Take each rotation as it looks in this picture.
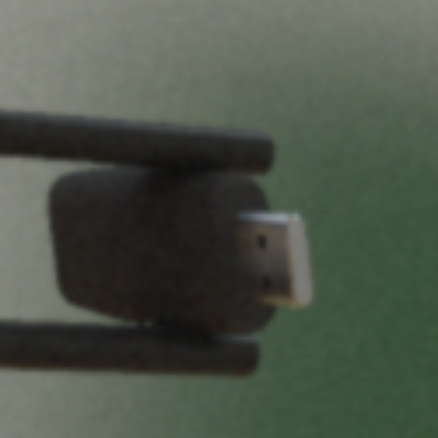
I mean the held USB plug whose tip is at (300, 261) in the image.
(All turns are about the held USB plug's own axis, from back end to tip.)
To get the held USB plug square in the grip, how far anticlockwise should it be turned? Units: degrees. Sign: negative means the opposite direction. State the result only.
-16

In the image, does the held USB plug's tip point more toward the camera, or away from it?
toward

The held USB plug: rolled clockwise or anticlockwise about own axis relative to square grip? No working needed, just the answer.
anticlockwise
